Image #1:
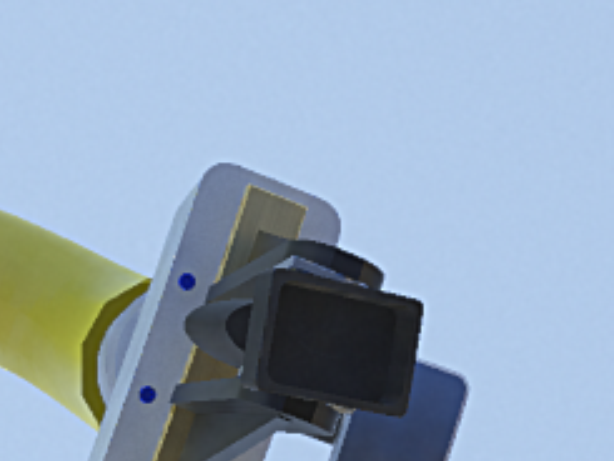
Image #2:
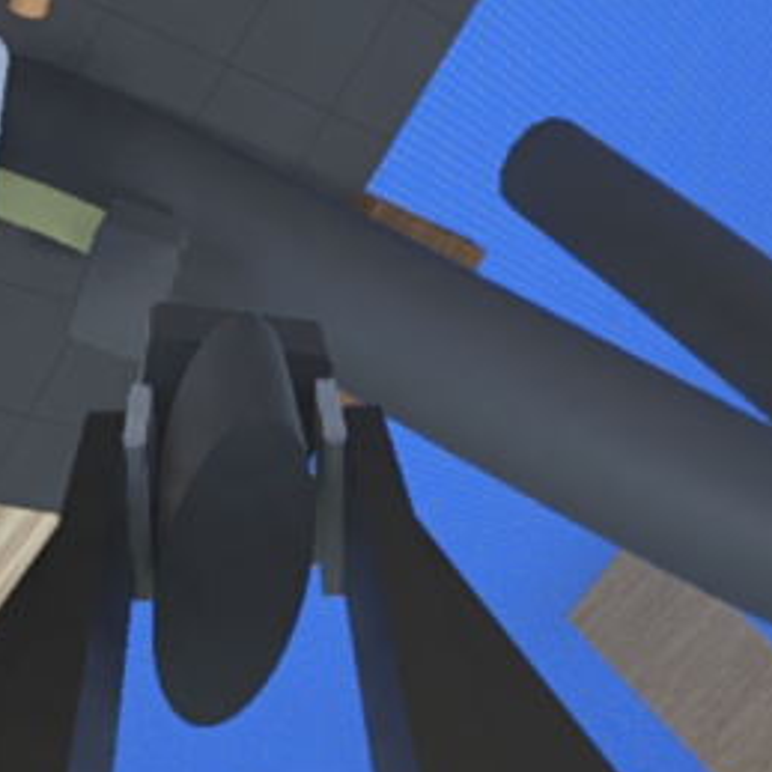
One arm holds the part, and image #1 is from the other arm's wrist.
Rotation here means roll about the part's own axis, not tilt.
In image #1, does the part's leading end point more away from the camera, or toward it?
toward
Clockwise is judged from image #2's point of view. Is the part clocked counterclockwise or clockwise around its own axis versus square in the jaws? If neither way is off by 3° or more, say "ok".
clockwise
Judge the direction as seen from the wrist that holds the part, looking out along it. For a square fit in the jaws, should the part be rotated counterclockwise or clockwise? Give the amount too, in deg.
counterclockwise, 11°
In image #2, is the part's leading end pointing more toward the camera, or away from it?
away
